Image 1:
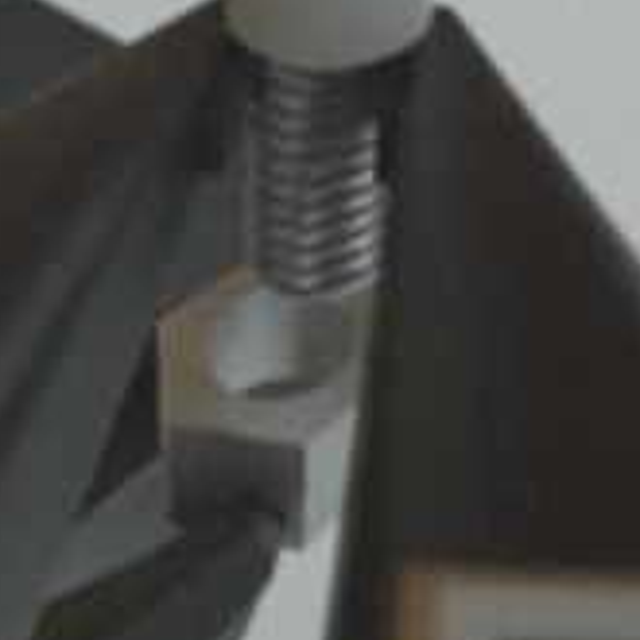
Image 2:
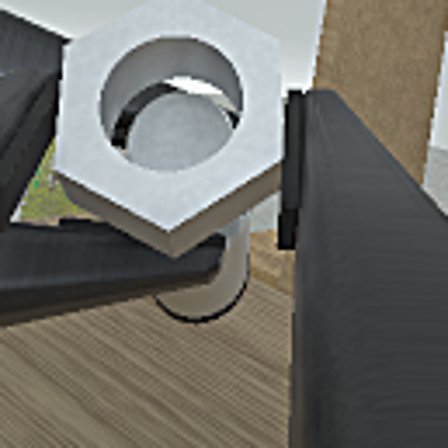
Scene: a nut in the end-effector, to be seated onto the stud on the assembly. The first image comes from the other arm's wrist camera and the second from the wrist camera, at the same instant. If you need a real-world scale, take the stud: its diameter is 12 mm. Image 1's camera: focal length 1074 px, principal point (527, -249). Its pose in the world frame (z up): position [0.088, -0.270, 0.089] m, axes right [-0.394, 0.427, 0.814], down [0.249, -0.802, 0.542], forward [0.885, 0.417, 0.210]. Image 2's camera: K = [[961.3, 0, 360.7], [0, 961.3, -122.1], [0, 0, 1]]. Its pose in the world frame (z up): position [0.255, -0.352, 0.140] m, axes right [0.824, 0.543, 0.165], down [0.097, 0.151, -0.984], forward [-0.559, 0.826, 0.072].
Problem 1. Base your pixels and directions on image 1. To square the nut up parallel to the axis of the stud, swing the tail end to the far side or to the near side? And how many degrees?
0 degrees
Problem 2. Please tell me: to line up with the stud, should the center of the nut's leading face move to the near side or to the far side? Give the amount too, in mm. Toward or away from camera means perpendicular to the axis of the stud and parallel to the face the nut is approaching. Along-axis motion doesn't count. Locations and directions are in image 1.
near side, 1.1 mm
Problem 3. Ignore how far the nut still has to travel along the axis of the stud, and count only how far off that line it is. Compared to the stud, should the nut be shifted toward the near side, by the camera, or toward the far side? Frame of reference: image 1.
Toward the near side, 1.1 mm.
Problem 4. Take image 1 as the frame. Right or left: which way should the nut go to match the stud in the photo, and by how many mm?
Right, 2.7 mm
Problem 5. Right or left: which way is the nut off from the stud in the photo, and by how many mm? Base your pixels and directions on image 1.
Left, 2.7 mm
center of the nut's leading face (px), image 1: (281, 339)
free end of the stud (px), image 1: (318, 251)
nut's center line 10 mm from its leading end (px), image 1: (278, 433)
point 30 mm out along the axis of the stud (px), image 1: (305, 535)
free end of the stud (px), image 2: (180, 142)
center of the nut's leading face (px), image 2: (177, 139)
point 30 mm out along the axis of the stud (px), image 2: (163, 21)
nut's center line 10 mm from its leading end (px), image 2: (172, 101)
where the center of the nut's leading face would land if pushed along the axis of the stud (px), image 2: (182, 169)
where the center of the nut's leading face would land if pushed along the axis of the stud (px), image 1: (285, 244)
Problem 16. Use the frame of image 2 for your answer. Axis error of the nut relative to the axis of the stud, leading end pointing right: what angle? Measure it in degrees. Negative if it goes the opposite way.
0
